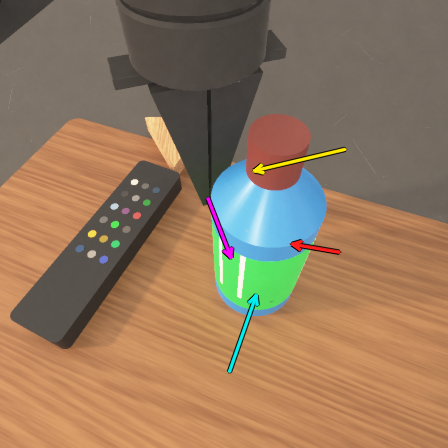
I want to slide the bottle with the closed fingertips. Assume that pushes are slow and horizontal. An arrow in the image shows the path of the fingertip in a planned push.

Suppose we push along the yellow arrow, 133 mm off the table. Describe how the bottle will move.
It starts to tip over.

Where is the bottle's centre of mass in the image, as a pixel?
(261, 239)
